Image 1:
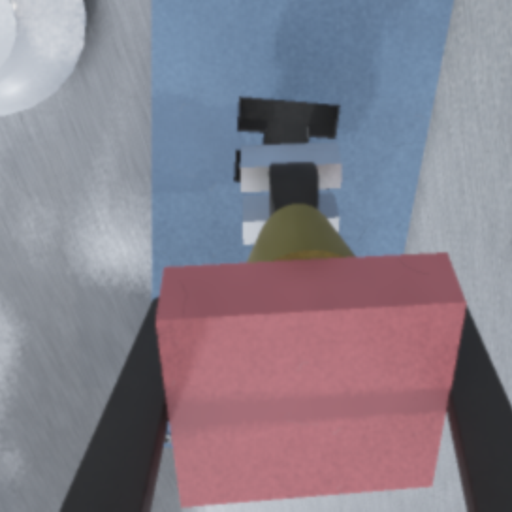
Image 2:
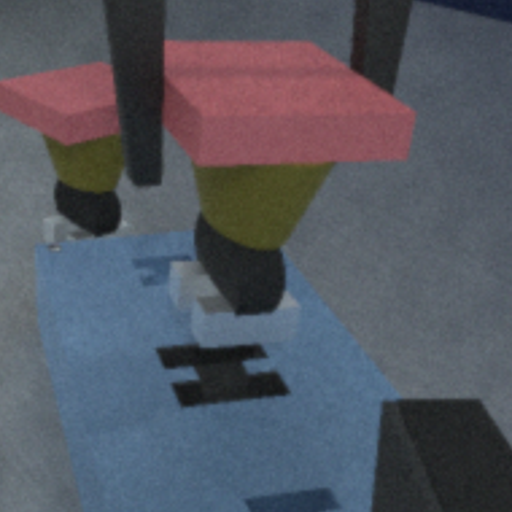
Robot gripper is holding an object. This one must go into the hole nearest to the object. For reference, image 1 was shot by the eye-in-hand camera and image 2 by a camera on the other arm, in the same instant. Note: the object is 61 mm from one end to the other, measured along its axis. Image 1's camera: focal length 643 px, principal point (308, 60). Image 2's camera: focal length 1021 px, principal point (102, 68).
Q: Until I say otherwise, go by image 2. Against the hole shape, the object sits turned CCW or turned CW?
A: CCW
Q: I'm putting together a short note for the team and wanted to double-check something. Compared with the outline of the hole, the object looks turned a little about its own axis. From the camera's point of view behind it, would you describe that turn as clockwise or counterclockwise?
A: Counterclockwise
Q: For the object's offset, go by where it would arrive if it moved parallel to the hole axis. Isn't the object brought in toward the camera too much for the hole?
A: Yes
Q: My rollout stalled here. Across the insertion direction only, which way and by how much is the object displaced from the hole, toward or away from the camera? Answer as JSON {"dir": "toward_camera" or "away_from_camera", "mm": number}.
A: {"dir": "toward_camera", "mm": 1}
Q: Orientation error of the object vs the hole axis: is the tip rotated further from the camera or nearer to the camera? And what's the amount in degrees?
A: further, 2°
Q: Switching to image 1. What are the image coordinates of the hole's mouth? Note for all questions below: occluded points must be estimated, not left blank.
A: (285, 144)
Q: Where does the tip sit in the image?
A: (289, 180)
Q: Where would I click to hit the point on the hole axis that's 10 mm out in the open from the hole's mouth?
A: (284, 164)
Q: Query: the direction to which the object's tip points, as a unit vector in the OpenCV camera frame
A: [-0.09, -0.47, 0.88]
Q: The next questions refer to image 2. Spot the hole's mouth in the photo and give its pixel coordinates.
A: (220, 370)
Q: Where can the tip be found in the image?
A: (229, 318)
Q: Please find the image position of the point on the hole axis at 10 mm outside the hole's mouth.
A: (221, 333)
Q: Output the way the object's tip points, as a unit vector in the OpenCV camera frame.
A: [-0.09, 0.95, 0.31]
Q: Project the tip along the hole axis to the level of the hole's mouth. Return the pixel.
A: (227, 372)
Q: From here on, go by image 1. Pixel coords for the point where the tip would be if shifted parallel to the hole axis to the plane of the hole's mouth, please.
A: (290, 149)
